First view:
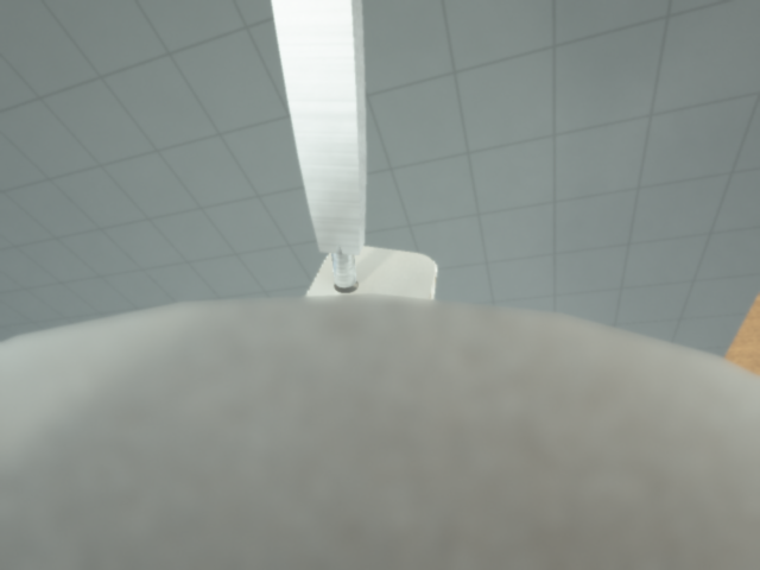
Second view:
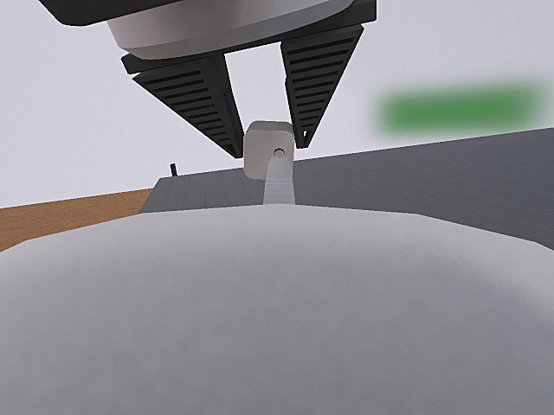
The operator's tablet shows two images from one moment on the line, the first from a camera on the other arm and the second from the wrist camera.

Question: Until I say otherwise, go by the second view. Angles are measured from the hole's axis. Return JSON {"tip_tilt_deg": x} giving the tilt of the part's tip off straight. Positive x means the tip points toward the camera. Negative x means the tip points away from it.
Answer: {"tip_tilt_deg": 4}
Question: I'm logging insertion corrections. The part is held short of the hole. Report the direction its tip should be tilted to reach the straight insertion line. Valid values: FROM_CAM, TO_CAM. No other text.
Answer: FROM_CAM
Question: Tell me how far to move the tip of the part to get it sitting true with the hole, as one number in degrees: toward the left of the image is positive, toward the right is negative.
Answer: -3°
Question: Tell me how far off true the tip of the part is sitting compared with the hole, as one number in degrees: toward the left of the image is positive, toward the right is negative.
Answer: 3°
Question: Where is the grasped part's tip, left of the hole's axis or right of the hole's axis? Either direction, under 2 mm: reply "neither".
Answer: neither
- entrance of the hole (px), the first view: [346, 285]
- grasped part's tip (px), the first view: [345, 281]
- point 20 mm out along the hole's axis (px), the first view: [338, 177]
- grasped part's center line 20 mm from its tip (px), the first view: [334, 167]
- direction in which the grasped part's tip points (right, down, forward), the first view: [0.04, 0.81, 0.59]
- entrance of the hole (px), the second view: [279, 153]
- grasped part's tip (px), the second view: [279, 153]
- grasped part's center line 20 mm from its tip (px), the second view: [279, 177]
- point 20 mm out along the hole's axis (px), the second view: [276, 172]
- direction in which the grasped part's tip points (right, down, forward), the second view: [0.01, -0.56, 0.83]
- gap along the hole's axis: 0.8 mm
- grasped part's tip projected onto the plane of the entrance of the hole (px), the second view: [279, 153]
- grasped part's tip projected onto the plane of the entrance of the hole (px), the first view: [345, 285]
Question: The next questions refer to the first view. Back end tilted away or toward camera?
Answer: away
